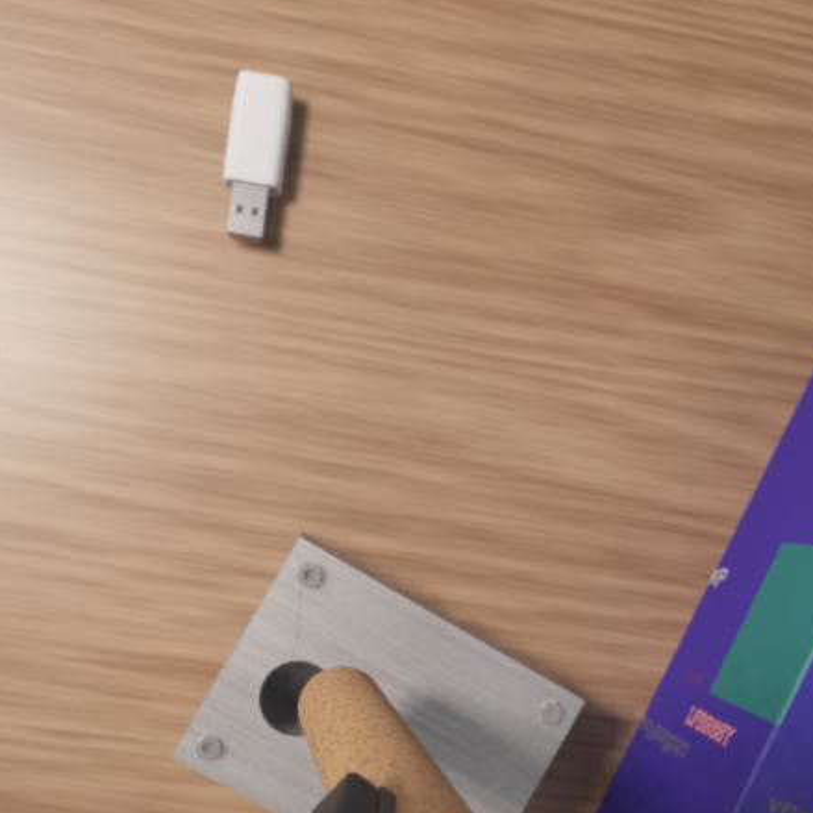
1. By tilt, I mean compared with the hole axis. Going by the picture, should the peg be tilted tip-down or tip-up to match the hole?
tip-down
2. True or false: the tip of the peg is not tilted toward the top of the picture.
False
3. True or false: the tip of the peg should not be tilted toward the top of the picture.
True
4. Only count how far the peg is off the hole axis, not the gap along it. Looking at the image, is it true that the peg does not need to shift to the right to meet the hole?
Yes
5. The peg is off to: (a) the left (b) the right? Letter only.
b
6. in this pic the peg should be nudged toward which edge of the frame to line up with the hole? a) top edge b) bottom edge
b
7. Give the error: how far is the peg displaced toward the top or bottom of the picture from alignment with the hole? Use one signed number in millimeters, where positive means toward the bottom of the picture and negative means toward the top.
-5 mm
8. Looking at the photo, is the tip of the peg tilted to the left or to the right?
To the left.
